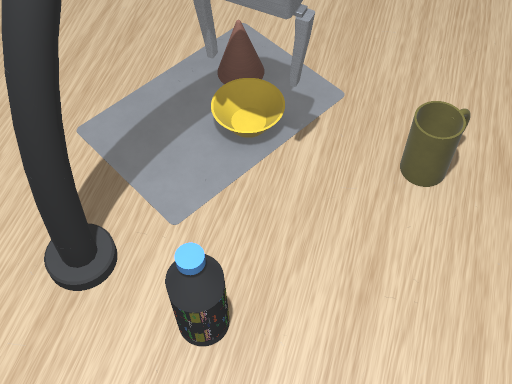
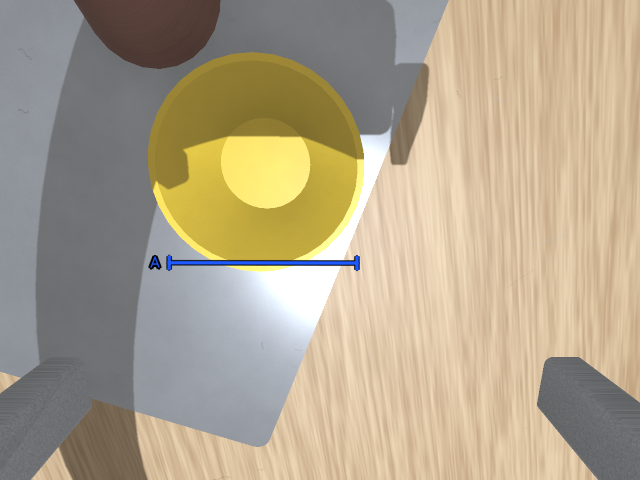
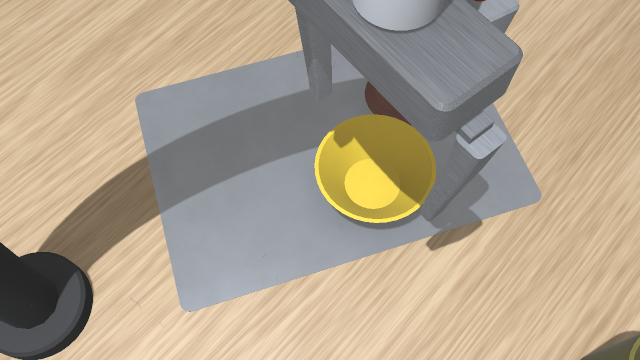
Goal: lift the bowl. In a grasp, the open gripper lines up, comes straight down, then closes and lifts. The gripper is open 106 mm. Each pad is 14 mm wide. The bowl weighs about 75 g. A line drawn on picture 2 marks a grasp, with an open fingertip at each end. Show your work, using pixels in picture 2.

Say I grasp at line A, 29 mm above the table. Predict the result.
Open fingertips: (169, 262) and (356, 263)
Way in: clear.
The fingers overlap it by 11 mm from their tips.
They meet a corner or a slope.
That's too steep for friction to hold.
Answer: It slips out as the fingers close.
